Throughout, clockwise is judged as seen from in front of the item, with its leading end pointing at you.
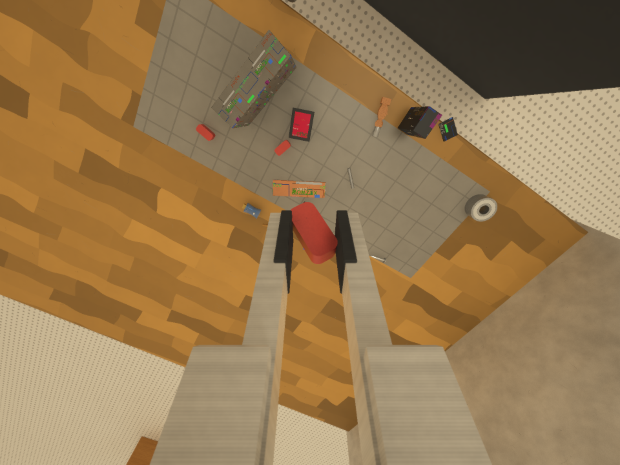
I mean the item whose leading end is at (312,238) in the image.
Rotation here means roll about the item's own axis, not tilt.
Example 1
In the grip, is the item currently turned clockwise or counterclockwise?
clockwise

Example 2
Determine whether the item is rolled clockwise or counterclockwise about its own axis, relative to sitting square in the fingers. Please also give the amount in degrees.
clockwise, 29°
